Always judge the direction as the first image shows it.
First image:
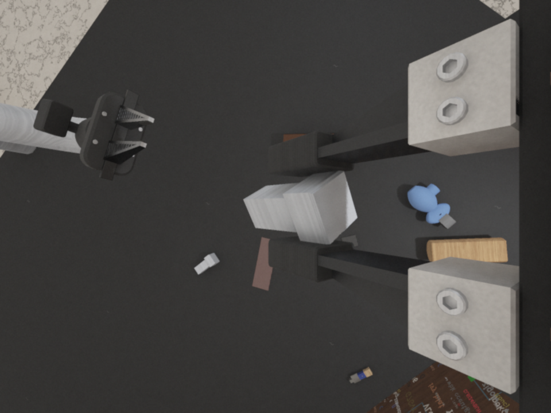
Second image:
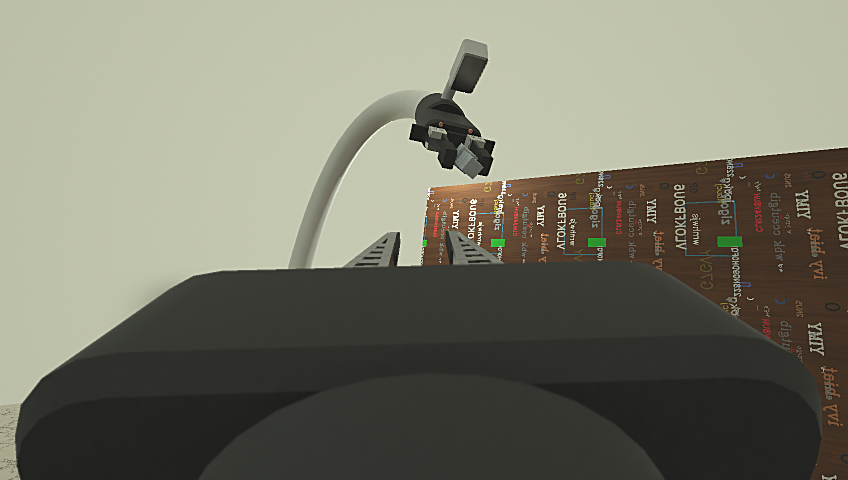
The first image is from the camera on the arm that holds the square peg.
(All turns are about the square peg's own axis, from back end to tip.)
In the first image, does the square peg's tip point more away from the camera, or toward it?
away
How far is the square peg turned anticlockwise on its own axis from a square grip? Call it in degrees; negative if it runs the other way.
27
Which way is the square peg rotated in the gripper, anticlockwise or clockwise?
anticlockwise
